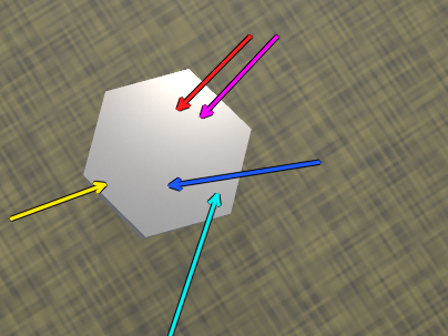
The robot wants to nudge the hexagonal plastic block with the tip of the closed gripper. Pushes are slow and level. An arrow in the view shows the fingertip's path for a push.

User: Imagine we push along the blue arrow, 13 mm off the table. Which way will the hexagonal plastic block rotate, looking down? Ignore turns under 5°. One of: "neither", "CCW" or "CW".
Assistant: CW
